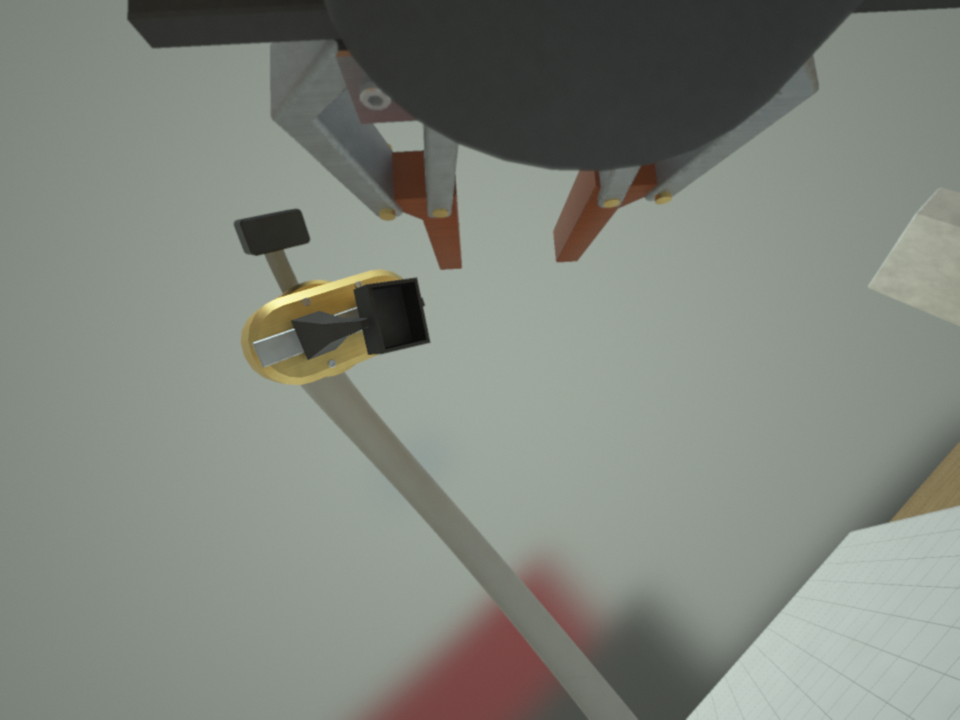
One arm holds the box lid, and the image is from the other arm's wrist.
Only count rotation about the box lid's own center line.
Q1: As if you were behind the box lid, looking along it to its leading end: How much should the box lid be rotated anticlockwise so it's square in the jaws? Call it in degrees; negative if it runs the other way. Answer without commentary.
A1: -9.0

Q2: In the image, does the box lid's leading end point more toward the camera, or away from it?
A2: Toward
